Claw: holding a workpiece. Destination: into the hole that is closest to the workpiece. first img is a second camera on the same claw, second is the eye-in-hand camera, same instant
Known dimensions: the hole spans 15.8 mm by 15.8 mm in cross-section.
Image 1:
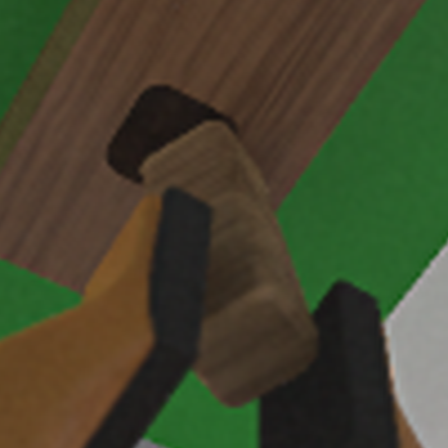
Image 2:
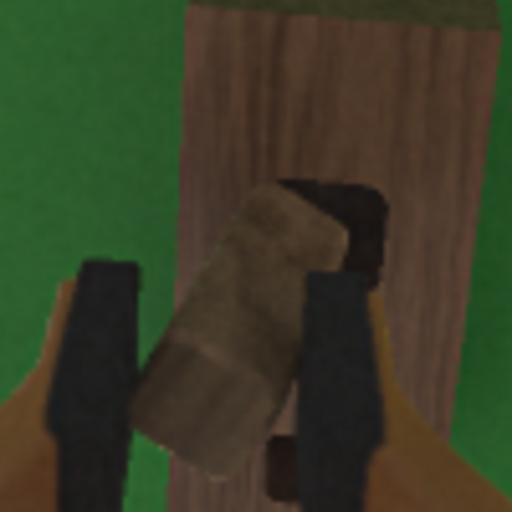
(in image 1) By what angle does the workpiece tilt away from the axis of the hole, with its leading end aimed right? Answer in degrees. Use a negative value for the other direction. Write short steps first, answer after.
Leading end at (201, 171)
30 mm back along its center line: (236, 297)
If it were straight, that would be at (210, 292)
The difference has a component of 24.9 px right
At about 8.3 px/mm, that's 24.9 / 8.3 = 3.0 mm
Its back end leans asin(3.0 / 30) = 6° that way, so its leading end points left
So: -6
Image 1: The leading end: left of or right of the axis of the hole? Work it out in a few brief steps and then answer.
Leading end at (201, 171), hole at (172, 145)
Gap along the axis ≈ 2.8 mm
Pushed straight in, it lands at (201, 161)
Its miss has a component of 27.6 px right
Scale that way ≈ 7.03 px/mm
Offset = 27.6 / 7.03 = 3.9 mm
So: Right
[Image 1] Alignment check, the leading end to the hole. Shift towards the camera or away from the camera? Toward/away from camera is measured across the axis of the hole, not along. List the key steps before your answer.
Image 1: leading end at (201, 171), hole at (172, 145)
Image 2: leading end at (282, 241), hole at (322, 238)
Let g be the gap along the axis, d the offset away from image 1's camera, and s the offset to the right in image 1
s ≈ 3.9 mm
In image 1 it looks 3.8 mm out along the axis: 0.47 g + 0.88 d - 0.02 s = 3.8
In image 2 it looks 1.3 mm out along the axis: 0.41 g - 0.72 d + 0.57 s = 1.3
Solving: g = 2.8 mm, d = 2.9 mm
So: Towards
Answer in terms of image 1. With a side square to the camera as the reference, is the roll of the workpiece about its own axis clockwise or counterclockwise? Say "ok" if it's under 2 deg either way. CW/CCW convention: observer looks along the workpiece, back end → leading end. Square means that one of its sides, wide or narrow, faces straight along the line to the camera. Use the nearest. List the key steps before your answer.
Across its leading end, its midline runs from (166, 192) to (237, 149)
Square to the camera, that would run from (160, 182) to (242, 160)
So it's rolled about 19° counterclockwise
So: Counterclockwise
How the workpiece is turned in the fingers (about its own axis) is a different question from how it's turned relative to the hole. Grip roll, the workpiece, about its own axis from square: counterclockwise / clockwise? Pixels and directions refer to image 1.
Clockwise
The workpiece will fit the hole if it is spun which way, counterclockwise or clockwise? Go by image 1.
counterclockwise
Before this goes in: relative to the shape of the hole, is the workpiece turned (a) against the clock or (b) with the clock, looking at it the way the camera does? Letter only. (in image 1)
b
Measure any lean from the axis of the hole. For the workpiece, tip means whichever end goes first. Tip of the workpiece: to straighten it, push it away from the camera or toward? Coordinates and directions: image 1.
Away
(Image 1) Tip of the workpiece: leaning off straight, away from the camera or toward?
Toward
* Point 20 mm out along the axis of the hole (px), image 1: (174, 218)
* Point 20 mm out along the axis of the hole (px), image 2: (309, 309)
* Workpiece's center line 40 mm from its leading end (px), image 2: (200, 407)
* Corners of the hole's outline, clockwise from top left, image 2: (265, 175), (390, 187), (379, 300), (257, 288)
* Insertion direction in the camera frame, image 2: [0.12, -0.38, 0.92]
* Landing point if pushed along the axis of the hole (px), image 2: (284, 232)
